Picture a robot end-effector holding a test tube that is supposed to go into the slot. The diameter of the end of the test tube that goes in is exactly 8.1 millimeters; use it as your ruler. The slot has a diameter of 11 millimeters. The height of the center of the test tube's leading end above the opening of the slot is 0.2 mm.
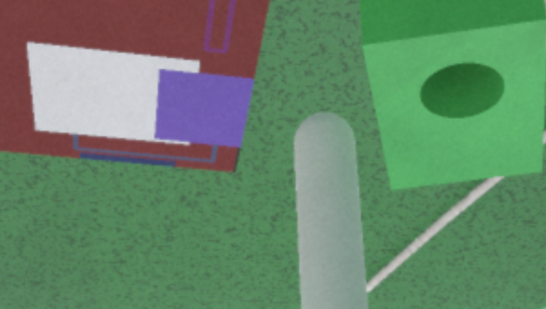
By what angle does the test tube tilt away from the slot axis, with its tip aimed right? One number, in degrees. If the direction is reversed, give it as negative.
-2

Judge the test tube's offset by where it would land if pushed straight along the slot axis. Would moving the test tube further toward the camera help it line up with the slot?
Yes

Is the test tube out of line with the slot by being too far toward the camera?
No

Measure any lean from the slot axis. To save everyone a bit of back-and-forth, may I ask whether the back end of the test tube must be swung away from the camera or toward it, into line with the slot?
Away

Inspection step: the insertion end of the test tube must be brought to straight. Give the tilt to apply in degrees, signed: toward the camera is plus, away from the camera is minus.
3°

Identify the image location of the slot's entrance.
[462, 91]

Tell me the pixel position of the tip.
[323, 120]

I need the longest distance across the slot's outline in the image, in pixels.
85 px

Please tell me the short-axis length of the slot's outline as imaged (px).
54 px

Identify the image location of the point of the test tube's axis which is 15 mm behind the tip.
[328, 212]

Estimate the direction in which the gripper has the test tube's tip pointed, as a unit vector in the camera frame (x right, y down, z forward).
[-0.05, -0.89, 0.45]

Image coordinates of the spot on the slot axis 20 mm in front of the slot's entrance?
[475, 224]

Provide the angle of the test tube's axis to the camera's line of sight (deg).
49°

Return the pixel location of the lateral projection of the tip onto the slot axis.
[462, 92]

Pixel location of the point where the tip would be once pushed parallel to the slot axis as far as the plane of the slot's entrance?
[323, 118]

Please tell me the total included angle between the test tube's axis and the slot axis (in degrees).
4°
